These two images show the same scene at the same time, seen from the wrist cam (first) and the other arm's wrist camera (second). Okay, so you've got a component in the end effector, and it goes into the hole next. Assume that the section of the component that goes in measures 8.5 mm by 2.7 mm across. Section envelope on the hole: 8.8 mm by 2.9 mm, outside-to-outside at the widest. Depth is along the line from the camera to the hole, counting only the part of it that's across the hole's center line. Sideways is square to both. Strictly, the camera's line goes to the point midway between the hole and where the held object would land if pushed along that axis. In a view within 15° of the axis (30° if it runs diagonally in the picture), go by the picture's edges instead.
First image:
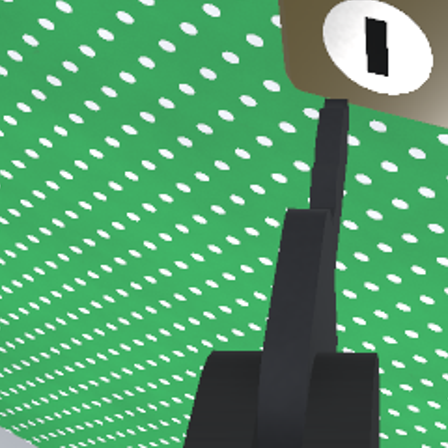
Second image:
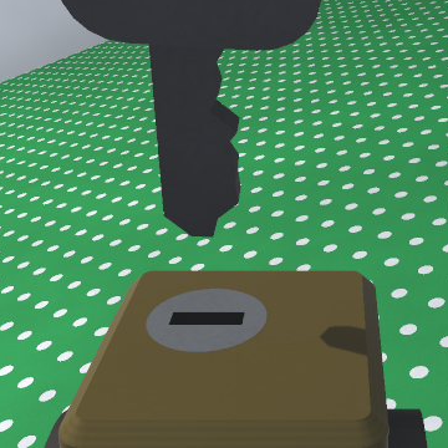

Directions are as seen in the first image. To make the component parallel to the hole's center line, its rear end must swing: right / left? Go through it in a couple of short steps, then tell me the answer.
Tip at [337, 107]
30 mm back along its center line: [312, 307]
If it were straight, that would be at [209, 304]
The difference has a component of 86.6 px right
At about 10.51 px/mm, that's 86.6 / 10.51 = 8.2 mm
Its rear end leans asin(8.2 / 30) = 16° that way, so its tip points left
So: Left
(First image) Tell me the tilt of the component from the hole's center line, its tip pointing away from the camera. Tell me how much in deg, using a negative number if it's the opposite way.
+12
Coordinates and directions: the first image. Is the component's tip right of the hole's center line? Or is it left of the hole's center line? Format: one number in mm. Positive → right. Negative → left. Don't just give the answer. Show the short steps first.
Tip at [337, 107], hole at [376, 47]
Gap along the axis ≈ 11.9 mm
Pushed straight in, it lands at [376, 46]
Its miss has a component of 0.7 px left
Scale that way ≈ 8.14 px/mm
Offset = 0.7 / 8.14 = 0.1 mm
So: -0.1
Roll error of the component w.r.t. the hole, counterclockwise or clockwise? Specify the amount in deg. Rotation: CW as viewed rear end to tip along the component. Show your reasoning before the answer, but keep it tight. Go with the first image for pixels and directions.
Across its tip, its midline runs from [325, 107] to [348, 107]
Matched to the hole, that would run from [325, 107] to [348, 107]
So it's rolled about 0°
So: 0 degrees
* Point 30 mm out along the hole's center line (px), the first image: [265, 218]
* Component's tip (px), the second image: [203, 228]
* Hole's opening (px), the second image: [207, 318]
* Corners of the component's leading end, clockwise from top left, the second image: [194, 220], [216, 221], [213, 237], [191, 236]
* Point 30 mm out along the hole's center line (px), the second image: [195, 78]
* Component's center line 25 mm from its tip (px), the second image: [195, 47]
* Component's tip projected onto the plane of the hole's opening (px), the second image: [208, 318]
